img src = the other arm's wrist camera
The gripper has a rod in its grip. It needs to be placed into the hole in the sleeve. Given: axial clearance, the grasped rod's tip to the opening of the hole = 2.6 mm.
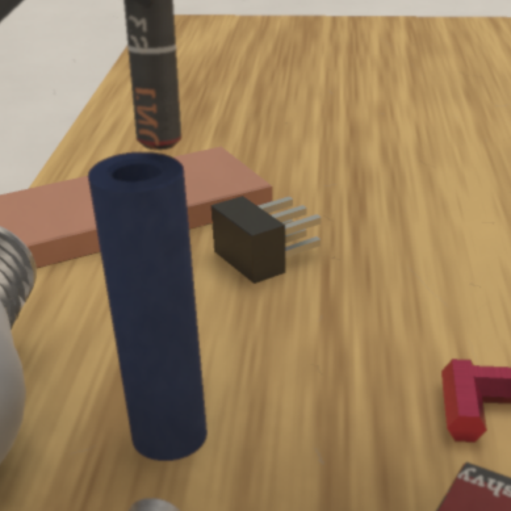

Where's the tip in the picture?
[159, 145]
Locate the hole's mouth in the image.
[135, 169]
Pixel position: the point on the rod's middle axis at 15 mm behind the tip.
[153, 65]
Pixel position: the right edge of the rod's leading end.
[175, 144]
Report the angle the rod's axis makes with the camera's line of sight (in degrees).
74
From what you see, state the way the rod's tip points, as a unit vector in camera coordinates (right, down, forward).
[-0.01, 0.84, 0.55]
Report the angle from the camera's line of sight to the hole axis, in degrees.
67
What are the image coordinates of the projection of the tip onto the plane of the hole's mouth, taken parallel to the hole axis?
[160, 158]
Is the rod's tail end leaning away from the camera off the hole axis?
Yes
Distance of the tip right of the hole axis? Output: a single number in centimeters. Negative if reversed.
+0.5
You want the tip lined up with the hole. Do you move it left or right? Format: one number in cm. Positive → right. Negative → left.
-0.5
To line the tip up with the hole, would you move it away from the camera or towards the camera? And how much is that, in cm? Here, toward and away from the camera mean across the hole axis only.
0.5 cm towards
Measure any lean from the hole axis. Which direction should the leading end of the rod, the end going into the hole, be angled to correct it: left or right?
right
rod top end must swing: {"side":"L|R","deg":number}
{"side":"L","deg":2}
